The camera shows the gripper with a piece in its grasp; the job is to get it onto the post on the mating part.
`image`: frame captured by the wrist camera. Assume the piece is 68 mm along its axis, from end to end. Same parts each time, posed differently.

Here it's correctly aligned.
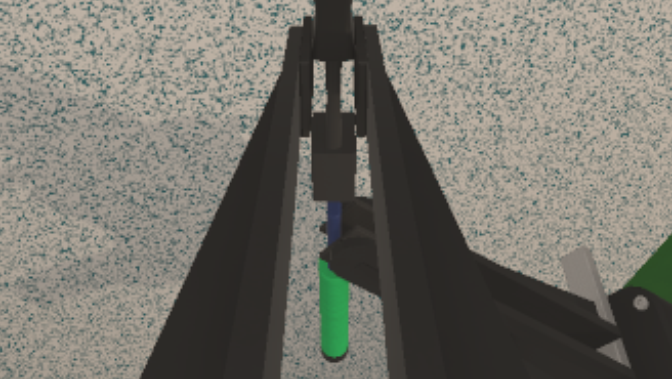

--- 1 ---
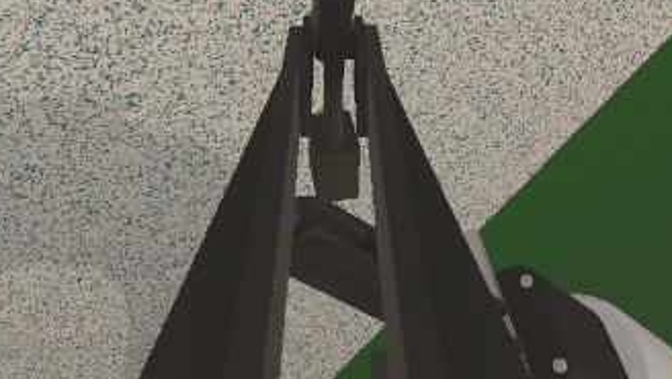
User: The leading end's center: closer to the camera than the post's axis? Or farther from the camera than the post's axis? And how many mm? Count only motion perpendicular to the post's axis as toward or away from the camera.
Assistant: 3.4 mm farther
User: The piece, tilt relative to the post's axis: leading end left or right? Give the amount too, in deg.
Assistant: 12° right
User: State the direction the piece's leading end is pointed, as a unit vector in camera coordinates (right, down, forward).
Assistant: [0.02, 0.78, 0.62]

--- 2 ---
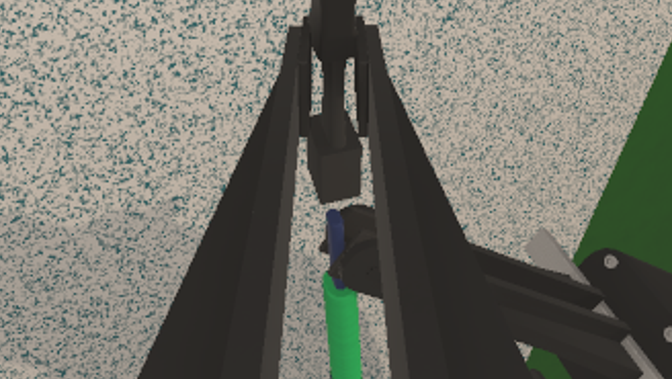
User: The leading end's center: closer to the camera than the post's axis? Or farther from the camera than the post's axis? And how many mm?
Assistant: 1.9 mm farther
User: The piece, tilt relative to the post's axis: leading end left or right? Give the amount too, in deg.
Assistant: 3° left
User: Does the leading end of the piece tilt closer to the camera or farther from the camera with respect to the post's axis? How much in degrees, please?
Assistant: 8° farther
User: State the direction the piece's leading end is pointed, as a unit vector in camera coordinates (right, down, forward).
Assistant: [0.02, 0.78, 0.62]

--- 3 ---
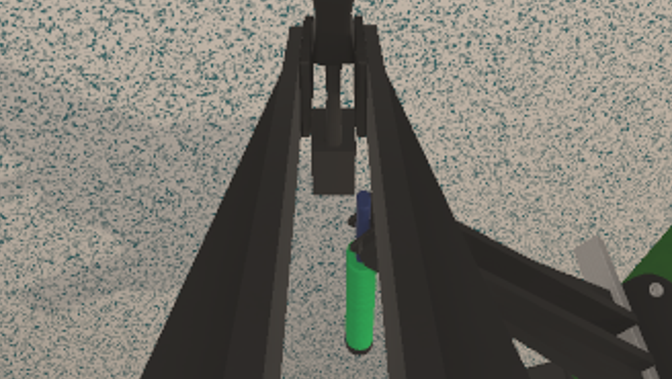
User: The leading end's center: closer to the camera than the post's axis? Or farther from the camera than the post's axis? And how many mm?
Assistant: 1.7 mm closer
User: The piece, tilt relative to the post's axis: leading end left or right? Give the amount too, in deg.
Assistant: 0°
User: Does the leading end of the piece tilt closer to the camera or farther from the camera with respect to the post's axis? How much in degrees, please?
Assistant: 4° farther
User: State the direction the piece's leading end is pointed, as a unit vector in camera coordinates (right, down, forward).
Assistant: [0.02, 0.74, 0.67]

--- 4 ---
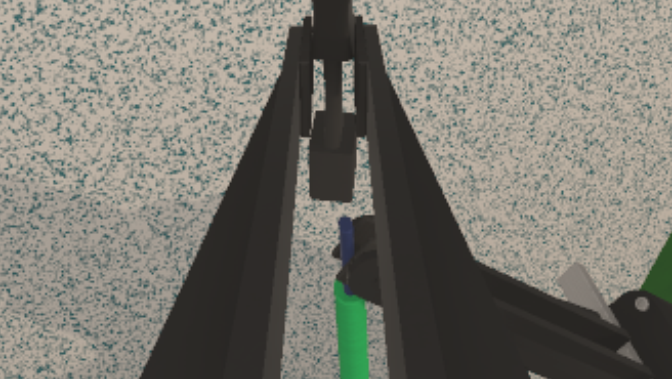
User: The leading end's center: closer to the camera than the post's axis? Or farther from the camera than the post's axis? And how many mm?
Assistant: 3.2 mm closer
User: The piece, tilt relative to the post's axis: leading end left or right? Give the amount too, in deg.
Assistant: 2° left
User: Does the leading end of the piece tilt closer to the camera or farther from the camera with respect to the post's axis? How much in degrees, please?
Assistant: 9° farther
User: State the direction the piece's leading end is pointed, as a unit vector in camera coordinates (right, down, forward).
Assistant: [0.02, 0.78, 0.62]
